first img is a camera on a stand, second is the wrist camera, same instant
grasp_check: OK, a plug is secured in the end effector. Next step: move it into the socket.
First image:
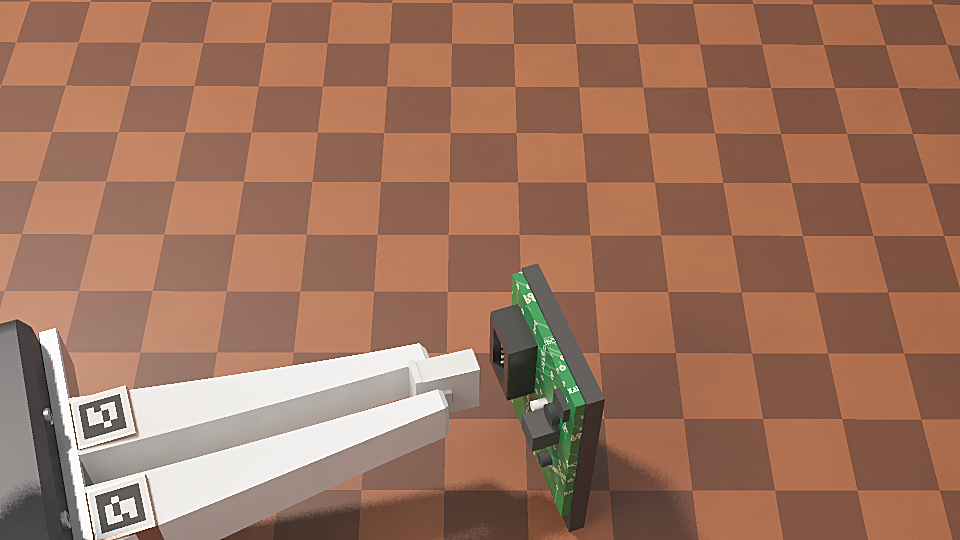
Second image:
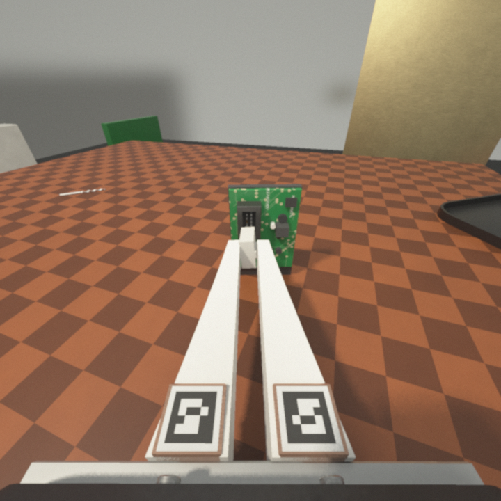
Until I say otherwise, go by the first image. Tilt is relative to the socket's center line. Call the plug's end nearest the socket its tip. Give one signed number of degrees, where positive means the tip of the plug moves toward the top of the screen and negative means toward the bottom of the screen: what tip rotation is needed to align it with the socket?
4
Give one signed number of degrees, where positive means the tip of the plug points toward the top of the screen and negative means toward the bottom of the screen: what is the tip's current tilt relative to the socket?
-4
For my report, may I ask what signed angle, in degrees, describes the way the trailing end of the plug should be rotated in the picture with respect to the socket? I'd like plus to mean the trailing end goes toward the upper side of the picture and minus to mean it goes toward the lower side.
-4°
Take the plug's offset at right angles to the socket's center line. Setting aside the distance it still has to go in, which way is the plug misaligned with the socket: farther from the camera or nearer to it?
Farther
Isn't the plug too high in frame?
No
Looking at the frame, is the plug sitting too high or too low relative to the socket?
Too low
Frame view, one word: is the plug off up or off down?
down
